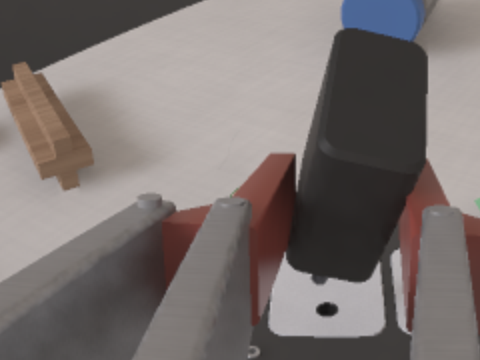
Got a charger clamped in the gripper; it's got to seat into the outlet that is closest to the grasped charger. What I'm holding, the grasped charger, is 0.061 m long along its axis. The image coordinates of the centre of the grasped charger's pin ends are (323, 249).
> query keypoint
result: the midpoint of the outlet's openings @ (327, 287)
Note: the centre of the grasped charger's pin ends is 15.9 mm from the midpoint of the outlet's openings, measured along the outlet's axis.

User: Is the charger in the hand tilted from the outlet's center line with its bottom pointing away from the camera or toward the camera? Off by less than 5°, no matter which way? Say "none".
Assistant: Away

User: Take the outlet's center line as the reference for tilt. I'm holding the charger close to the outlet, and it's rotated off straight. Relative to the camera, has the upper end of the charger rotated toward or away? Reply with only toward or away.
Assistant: toward

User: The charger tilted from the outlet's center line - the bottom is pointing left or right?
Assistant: Left

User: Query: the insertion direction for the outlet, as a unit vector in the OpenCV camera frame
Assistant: [-0.03, 0.86, 0.51]

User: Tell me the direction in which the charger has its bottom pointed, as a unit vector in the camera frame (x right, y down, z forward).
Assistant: [-0.23, 0.61, 0.75]

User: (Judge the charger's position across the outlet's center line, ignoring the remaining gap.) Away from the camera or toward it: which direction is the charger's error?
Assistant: Toward the camera.

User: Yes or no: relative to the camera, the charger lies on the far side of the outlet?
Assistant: No

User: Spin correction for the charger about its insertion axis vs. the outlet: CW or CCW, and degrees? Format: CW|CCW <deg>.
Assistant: CCW 4

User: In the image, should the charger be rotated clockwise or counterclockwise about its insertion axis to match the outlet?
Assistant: counterclockwise

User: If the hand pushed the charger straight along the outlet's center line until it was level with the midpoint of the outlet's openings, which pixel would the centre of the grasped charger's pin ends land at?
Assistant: (323, 294)

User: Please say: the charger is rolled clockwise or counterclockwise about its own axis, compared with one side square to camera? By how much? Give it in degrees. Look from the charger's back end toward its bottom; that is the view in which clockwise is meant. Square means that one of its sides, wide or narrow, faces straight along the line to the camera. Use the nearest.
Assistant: Counterclockwise, 10°

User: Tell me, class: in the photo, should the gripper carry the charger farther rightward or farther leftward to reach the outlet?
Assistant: It should carry it farther rightward.

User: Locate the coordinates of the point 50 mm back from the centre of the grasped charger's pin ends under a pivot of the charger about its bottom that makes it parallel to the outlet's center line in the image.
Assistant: (322, 77)
